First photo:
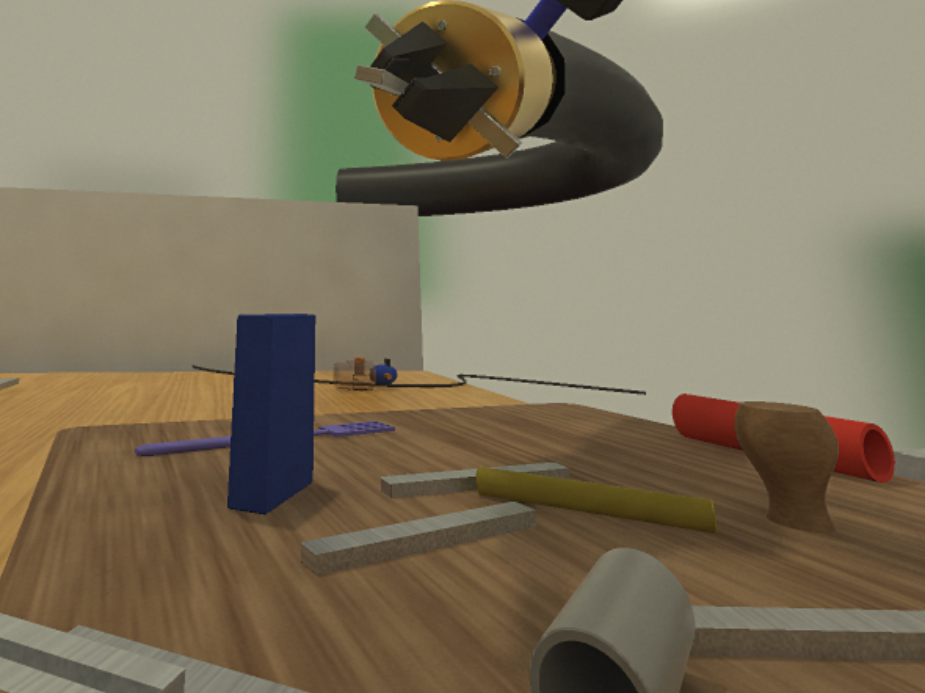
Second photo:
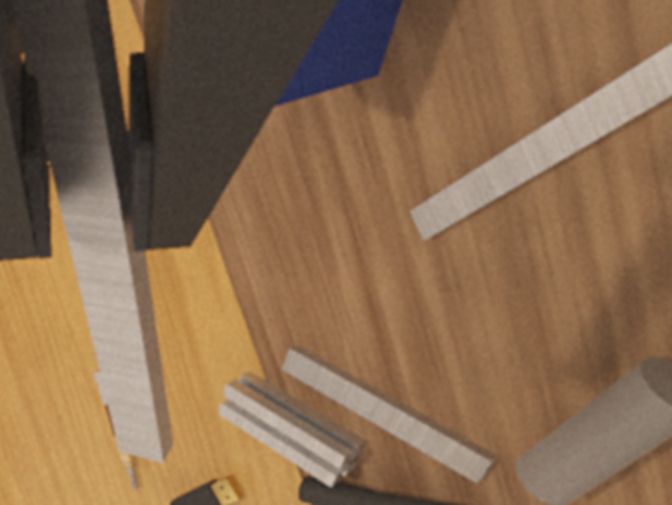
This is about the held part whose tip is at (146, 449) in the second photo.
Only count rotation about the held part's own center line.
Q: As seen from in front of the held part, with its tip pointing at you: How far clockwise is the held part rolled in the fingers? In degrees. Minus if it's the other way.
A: -30.3

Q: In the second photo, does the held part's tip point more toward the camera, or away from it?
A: Away

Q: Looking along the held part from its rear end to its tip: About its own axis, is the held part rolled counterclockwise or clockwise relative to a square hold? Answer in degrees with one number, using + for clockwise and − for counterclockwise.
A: 30.3
